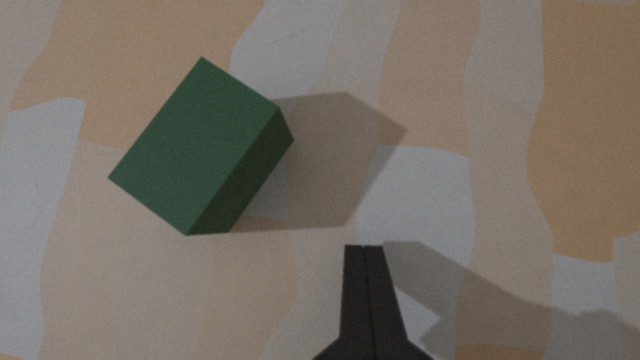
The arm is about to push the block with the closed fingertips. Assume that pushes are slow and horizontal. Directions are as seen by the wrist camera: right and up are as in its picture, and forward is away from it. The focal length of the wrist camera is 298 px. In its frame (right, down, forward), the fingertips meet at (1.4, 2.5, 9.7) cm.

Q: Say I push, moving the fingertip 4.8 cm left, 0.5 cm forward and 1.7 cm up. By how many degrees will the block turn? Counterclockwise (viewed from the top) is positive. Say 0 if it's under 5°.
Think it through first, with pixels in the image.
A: The push goes from (362, 256) to (220, 202).
In the image, it goes mostly left.
The center of mass is at (216, 155). Projected to the push's height, it's at (225, 161).
The push's line passes below the center of mass.
Pushing left, below the center of mass, turns it clockwise.
Answer: -26

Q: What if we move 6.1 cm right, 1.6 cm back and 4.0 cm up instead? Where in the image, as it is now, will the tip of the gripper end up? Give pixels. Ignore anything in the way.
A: (594, 124)

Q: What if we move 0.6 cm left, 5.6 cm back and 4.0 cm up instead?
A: (378, 70)
